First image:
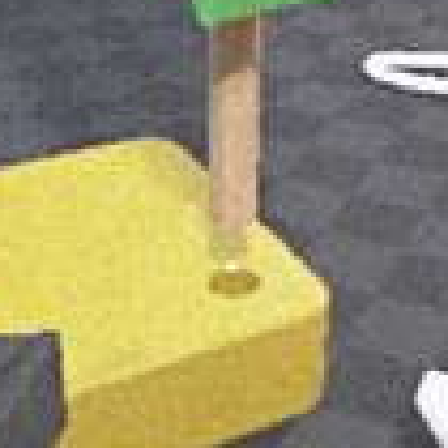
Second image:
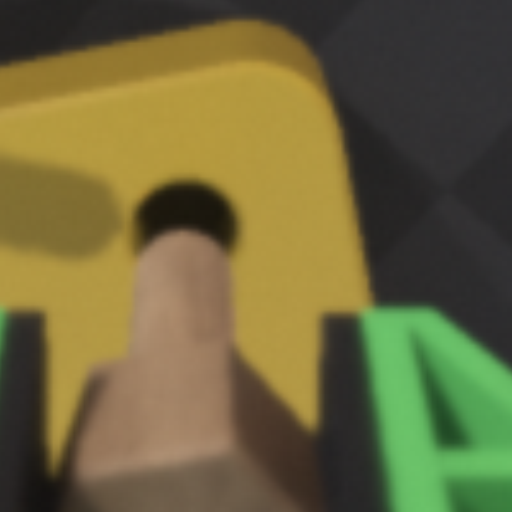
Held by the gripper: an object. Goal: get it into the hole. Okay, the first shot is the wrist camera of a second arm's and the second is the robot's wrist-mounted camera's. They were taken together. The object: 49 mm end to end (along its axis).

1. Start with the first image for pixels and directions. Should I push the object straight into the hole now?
Yes. It's lined up and straight, so slide it straight in.
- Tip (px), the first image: (233, 218)
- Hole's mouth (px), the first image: (233, 280)
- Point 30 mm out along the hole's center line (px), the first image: (232, 97)
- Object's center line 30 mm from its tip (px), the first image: (234, 22)
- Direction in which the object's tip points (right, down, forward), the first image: [-0.06, 0.86, 0.51]
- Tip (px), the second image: (183, 278)
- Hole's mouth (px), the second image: (184, 236)
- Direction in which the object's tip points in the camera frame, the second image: [0.01, -0.26, 0.96]
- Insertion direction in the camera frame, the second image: [0.01, -0.27, 0.96]
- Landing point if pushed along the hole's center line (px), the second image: (184, 236)
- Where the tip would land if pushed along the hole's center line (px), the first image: (233, 280)
